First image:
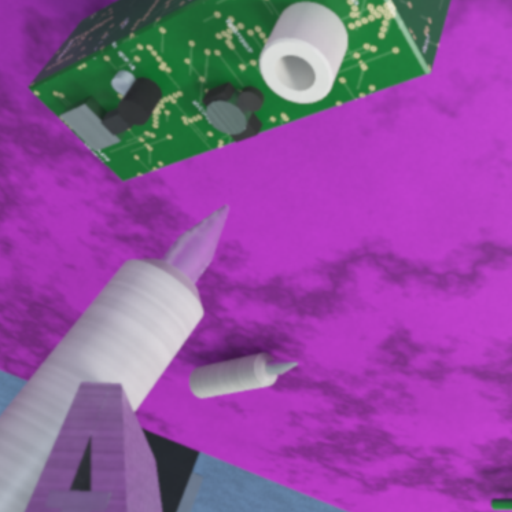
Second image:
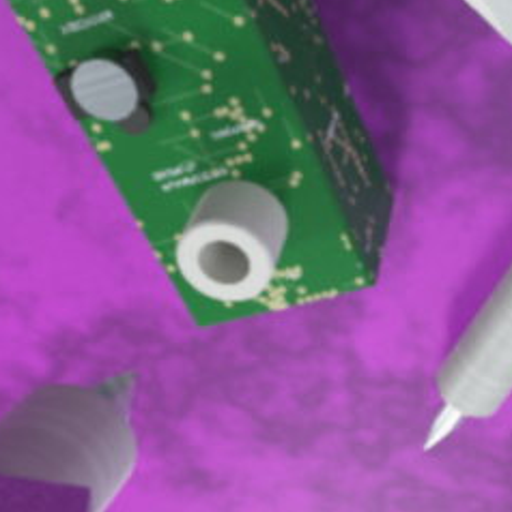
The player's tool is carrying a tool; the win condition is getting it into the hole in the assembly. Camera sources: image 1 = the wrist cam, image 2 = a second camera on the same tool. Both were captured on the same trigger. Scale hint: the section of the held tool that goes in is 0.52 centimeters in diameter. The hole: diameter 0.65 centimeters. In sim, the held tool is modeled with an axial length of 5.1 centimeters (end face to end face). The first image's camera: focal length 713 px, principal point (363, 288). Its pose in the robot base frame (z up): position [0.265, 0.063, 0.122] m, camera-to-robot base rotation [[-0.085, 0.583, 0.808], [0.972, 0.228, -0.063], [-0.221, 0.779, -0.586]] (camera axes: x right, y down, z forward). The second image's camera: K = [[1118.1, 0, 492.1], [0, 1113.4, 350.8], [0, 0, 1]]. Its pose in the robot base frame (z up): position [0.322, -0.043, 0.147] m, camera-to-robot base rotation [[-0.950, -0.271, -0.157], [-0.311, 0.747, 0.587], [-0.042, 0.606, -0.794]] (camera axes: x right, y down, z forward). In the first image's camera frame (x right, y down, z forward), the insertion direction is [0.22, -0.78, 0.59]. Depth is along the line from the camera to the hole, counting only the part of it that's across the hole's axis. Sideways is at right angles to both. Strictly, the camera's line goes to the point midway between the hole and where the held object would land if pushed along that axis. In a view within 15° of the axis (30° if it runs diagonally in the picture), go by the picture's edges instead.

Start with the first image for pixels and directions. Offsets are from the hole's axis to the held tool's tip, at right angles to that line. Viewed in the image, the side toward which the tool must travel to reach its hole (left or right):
Right

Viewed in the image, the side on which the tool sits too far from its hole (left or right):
Left

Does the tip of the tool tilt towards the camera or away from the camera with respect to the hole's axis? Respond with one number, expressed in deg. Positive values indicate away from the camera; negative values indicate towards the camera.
-9.9

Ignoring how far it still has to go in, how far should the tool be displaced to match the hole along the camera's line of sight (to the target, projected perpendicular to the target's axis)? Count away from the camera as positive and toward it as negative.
-4 mm

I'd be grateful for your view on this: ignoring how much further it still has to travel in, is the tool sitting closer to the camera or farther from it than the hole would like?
farther

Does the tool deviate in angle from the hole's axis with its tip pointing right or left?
Right

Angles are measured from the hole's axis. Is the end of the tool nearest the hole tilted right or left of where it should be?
right

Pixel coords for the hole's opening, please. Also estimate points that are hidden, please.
(295, 73)

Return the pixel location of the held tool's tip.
(227, 206)

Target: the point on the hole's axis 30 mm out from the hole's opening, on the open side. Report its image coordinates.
(230, 214)

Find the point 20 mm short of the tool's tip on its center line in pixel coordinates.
(139, 321)

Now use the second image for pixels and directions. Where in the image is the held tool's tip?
(132, 373)

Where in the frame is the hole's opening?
(224, 262)

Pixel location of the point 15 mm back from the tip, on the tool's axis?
(72, 442)

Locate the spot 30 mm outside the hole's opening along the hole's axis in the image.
(154, 425)

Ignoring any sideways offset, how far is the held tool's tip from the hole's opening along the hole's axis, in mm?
26 mm

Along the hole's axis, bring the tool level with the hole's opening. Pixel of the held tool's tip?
(196, 239)

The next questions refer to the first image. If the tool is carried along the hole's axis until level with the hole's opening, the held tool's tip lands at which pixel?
(281, 89)

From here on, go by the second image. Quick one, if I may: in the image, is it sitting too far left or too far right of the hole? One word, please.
left

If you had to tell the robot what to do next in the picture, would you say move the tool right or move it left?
I'd say move it right.

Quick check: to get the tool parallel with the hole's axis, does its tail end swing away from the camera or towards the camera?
Away

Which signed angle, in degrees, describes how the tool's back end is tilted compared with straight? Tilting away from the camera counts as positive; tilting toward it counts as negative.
-12.1°
